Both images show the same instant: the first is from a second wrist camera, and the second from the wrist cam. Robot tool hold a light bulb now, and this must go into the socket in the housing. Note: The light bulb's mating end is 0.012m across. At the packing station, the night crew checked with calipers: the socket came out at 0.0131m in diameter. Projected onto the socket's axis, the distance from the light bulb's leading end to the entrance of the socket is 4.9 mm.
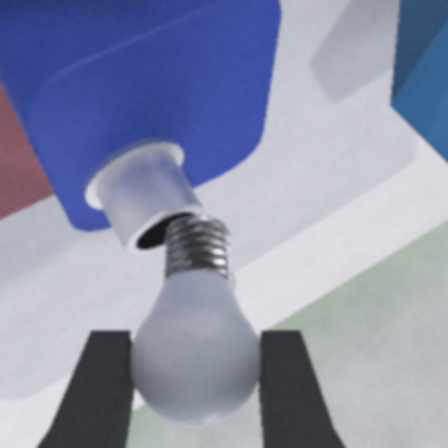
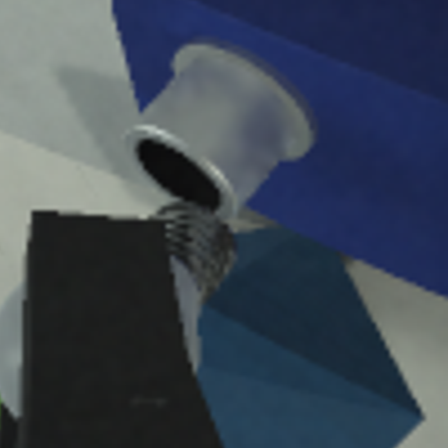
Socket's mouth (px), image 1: (165, 231)
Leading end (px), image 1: (198, 232)
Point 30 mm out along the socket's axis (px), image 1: (241, 368)
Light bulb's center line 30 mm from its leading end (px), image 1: (195, 385)
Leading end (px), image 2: (192, 240)
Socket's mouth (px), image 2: (178, 175)
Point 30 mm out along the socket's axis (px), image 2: (12, 351)
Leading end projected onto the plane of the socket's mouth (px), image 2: (217, 212)
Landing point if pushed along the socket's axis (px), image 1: (185, 210)

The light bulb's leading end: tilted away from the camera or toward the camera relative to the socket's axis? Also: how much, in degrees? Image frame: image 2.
Away, 31 degrees

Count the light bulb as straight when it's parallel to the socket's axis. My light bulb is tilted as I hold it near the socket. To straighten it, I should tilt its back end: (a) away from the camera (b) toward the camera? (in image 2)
a

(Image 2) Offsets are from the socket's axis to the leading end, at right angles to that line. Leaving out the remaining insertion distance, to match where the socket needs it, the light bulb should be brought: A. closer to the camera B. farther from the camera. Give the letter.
A

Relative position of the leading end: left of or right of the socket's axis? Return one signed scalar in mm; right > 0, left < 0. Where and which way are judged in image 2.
7

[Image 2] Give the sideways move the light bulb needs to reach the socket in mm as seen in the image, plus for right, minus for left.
-7 mm

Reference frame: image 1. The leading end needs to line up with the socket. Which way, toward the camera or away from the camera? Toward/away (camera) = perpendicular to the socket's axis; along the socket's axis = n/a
Away

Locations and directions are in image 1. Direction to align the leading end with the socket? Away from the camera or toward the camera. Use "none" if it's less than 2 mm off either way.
Away
